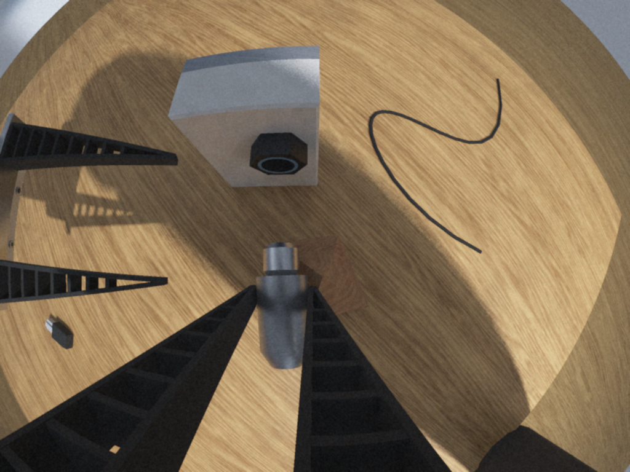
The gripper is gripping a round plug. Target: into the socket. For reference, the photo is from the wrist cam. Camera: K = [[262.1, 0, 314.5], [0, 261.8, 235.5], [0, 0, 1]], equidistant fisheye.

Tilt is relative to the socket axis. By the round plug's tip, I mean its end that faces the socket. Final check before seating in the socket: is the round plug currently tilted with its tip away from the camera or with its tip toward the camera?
It is tilted with its tip 3° away from the camera.
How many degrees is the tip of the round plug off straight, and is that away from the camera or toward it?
3°, away from the camera
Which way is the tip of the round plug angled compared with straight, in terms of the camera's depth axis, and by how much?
Away from the camera, 3°
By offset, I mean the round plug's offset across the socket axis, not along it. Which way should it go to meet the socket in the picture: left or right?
Left
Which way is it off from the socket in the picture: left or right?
Right
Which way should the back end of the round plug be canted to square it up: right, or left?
It should be canted left.
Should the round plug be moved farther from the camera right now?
Yes
